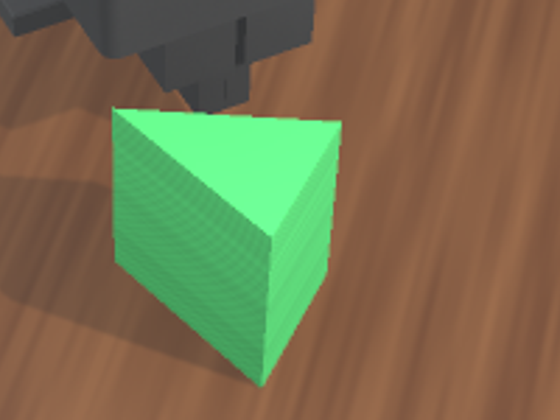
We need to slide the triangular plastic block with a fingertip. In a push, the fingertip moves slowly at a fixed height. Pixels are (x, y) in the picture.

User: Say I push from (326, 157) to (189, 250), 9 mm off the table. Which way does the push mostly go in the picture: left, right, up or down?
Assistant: left

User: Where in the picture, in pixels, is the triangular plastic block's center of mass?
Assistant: (237, 233)

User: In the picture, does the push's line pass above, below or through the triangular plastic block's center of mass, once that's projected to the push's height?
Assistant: Above it

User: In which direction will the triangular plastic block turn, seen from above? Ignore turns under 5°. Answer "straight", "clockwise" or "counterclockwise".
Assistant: counterclockwise
